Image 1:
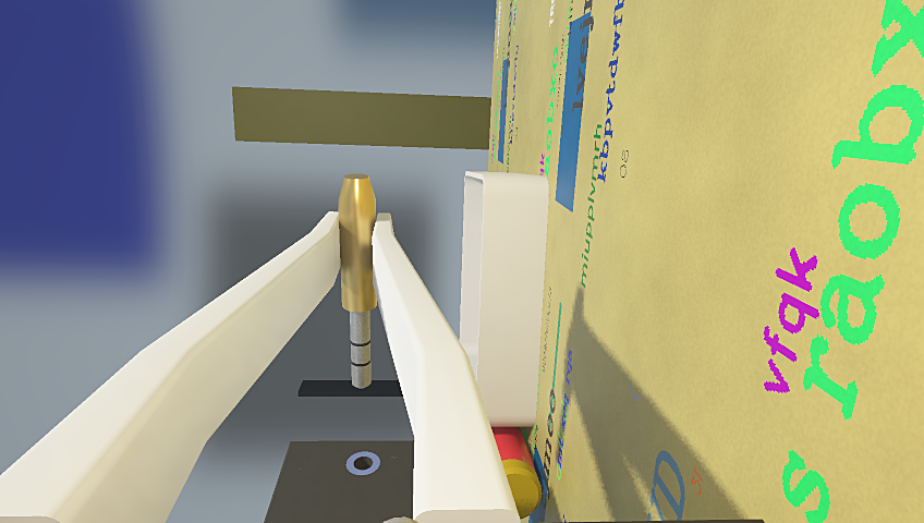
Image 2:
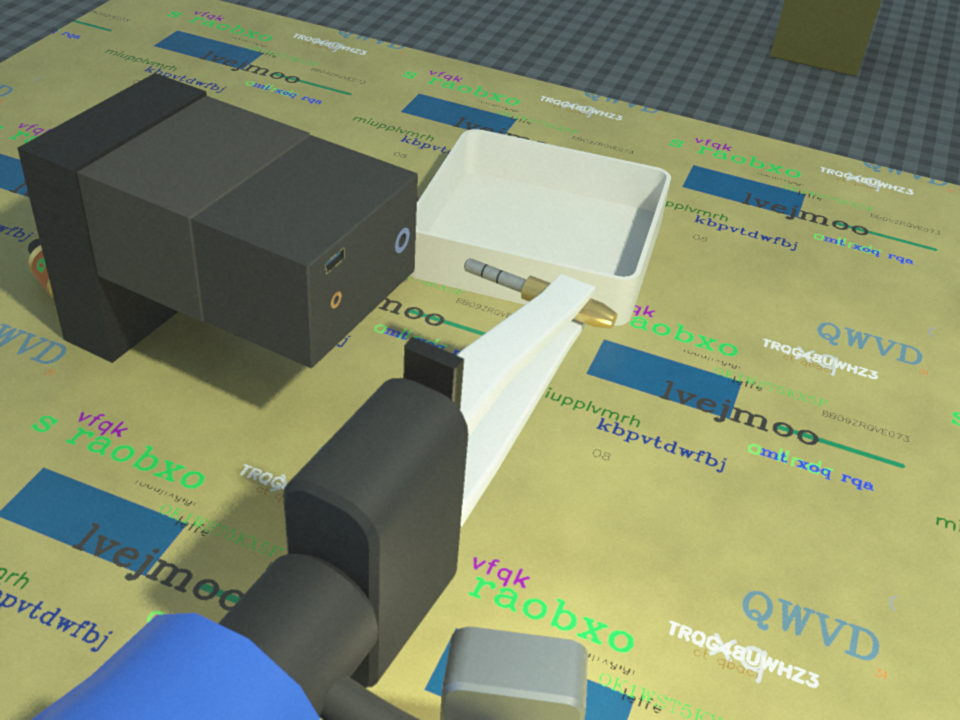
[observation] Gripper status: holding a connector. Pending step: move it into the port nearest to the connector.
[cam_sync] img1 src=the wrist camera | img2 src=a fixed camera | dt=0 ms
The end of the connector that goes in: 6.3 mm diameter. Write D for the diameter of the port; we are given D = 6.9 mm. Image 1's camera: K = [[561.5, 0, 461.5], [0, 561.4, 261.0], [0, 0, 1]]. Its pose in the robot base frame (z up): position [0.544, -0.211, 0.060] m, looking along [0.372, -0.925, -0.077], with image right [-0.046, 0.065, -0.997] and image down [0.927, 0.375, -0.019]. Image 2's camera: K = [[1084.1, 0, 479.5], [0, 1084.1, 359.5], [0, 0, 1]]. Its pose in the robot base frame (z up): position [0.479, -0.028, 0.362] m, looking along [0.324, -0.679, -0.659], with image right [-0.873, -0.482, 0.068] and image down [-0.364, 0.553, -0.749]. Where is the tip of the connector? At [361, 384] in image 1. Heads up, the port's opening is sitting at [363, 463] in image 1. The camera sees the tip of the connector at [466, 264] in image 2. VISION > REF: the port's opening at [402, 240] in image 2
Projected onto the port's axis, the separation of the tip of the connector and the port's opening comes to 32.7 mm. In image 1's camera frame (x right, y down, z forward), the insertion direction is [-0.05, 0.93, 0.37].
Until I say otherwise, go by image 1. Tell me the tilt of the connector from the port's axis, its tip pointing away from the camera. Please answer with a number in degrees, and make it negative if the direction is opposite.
0.0
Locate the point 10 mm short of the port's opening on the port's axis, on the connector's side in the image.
[362, 440]
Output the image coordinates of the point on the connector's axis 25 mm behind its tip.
[359, 318]
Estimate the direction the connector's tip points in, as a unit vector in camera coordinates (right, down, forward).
[-0.05, 0.93, 0.37]
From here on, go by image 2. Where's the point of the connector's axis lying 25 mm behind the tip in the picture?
[516, 283]
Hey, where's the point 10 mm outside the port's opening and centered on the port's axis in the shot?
[421, 247]
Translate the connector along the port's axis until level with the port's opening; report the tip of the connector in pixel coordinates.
[403, 239]
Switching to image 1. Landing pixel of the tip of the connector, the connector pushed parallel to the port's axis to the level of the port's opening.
[363, 461]
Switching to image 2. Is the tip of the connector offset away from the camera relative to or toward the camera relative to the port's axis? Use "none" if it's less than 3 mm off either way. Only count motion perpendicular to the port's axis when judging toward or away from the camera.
none
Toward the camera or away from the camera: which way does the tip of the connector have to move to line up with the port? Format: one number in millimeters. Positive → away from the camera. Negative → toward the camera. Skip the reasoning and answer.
-0.5
